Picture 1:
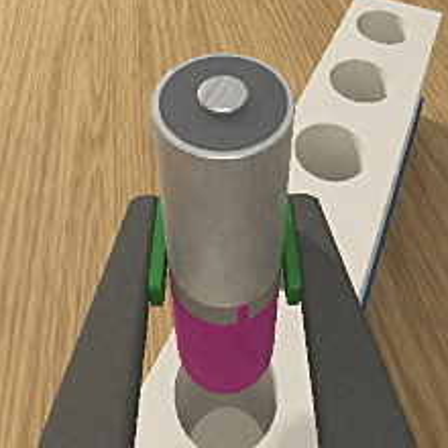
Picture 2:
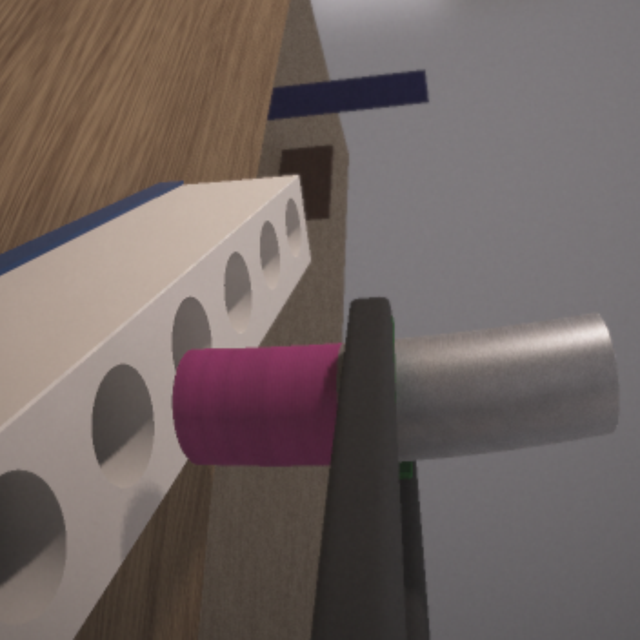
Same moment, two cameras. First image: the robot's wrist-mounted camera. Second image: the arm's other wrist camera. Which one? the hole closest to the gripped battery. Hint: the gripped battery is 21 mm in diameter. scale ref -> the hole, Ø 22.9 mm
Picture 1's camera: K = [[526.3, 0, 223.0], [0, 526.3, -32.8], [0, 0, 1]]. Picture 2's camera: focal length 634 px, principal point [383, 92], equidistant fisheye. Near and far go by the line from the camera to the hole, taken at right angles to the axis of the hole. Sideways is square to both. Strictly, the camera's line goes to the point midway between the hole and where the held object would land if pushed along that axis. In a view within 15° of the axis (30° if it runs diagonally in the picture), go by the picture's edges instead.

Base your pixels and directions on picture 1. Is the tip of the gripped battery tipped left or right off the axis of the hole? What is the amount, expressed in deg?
0°

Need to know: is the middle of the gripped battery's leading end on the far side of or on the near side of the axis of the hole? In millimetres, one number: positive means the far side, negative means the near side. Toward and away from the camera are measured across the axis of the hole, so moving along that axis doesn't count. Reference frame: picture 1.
5.0

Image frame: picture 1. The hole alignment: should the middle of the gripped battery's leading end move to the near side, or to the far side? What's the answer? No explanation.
Near side

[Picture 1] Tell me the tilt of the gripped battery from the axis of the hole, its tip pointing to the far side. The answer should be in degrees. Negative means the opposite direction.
-1
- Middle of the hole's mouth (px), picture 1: [226, 389]
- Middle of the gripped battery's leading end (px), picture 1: [225, 336]
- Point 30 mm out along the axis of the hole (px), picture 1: [224, 322]
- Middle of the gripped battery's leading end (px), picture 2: [195, 406]
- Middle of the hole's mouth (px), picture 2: [125, 426]
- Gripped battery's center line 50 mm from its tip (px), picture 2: [486, 391]
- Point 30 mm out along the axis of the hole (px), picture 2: [286, 432]
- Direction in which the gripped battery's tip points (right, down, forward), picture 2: [-0.99, 0.12, 0.06]
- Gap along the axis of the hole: 12.8 mm
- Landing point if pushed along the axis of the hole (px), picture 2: [132, 403]
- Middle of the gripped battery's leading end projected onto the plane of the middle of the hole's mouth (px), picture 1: [226, 362]
